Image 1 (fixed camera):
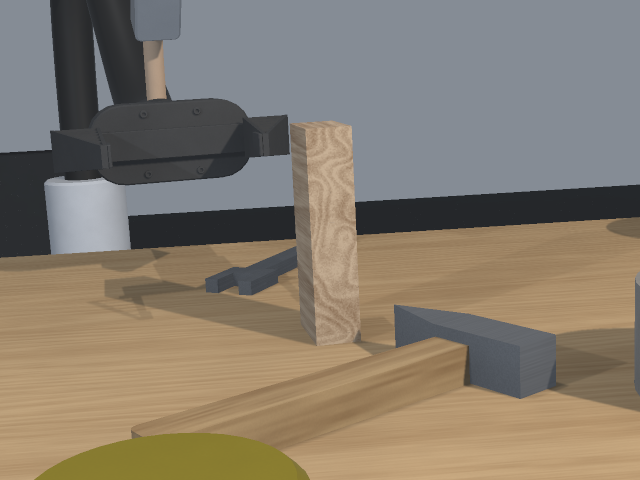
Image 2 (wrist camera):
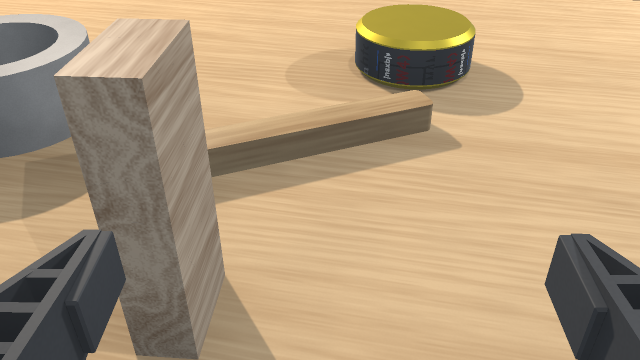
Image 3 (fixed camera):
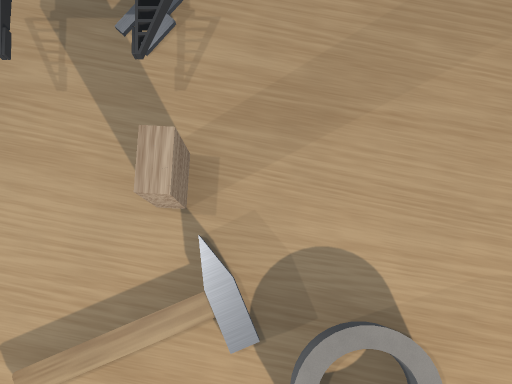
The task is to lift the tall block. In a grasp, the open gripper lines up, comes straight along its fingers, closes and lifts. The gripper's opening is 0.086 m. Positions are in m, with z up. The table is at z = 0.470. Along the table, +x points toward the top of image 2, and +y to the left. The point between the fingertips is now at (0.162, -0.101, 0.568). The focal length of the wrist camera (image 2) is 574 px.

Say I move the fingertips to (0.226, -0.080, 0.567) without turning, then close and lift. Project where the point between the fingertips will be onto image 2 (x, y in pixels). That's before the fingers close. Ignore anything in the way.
(257, 111)

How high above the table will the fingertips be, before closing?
0.097 m

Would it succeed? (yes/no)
no
